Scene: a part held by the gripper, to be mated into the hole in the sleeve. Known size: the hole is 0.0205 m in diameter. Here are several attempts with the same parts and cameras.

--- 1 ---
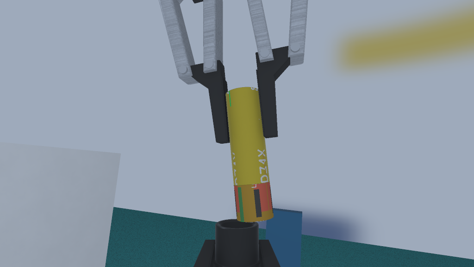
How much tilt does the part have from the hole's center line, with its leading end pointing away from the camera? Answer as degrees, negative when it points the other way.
-0.8
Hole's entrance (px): [236, 223]
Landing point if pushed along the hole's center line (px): [255, 237]
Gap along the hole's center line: 8.9 mm

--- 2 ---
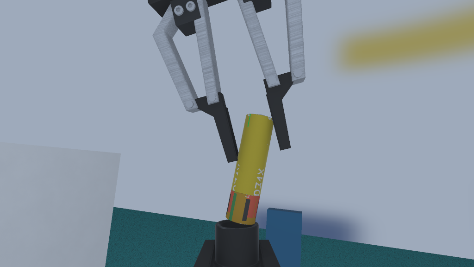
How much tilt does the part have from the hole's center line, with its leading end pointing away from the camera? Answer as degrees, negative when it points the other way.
1.9
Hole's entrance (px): [236, 223]
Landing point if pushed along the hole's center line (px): [240, 223]
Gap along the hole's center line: 1.8 mm

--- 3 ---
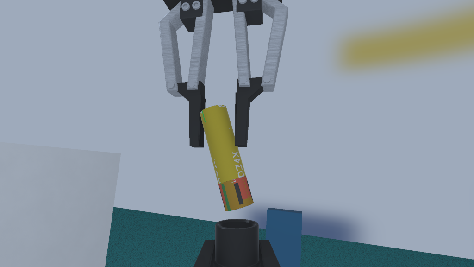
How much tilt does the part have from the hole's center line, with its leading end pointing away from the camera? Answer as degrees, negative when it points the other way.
-3.9
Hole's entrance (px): [236, 223]
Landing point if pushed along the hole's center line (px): [239, 223]
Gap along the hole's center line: 9.4 mm

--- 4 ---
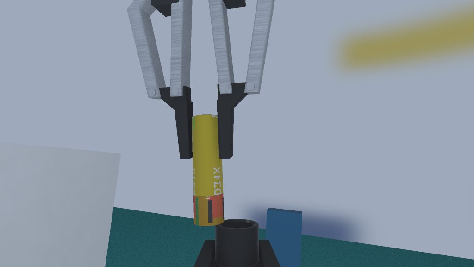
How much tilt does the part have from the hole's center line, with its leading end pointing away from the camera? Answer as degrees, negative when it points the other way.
2.2
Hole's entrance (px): [236, 223]
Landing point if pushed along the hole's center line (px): [209, 223]
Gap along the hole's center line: 0.6 mm

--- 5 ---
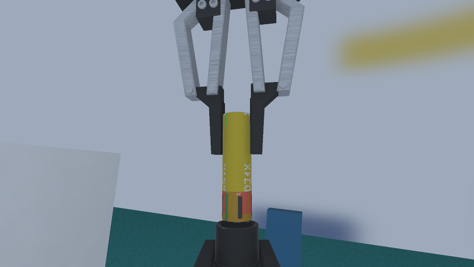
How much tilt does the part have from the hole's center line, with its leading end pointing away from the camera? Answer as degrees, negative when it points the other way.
0.0
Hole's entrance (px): [236, 223]
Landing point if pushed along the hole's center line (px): [236, 223]
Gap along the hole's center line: 2.5 mm

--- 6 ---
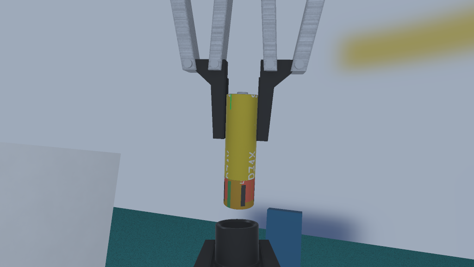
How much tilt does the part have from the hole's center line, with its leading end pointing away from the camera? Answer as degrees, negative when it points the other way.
14.8
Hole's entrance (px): [236, 223]
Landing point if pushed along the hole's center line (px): [238, 224]
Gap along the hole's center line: 12.2 mm

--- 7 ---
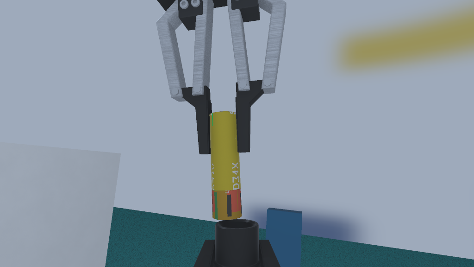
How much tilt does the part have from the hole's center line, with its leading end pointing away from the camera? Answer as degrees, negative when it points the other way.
1.3
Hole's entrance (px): [236, 223]
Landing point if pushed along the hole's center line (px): [227, 222]
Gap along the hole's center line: 3.3 mm

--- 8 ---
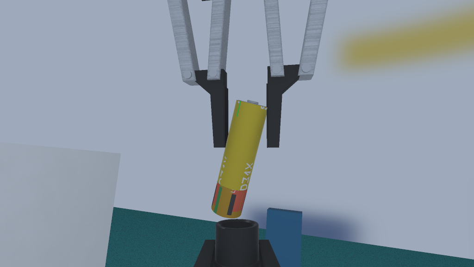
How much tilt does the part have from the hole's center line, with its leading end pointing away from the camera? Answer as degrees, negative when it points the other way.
16.6
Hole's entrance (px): [236, 223]
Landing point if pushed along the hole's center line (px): [226, 225]
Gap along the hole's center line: 8.4 mm
